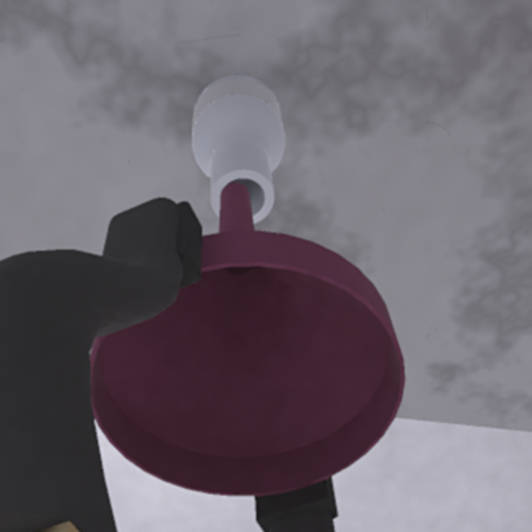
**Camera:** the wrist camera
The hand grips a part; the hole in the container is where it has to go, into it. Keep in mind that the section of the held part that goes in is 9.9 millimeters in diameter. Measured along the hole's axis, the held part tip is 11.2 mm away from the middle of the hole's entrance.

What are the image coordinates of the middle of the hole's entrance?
[242, 198]

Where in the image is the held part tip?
[234, 195]

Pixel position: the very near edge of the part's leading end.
[234, 182]

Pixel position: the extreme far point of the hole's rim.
[243, 218]

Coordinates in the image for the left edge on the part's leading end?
[220, 196]

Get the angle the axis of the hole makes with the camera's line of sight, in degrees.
28.7 deg

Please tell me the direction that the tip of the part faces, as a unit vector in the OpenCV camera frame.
[0.00, -0.58, 0.81]

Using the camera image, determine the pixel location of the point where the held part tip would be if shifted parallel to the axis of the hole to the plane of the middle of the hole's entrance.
[233, 176]

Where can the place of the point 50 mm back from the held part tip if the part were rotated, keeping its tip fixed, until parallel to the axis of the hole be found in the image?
[240, 306]

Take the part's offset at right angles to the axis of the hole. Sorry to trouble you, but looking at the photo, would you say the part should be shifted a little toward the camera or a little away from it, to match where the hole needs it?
away
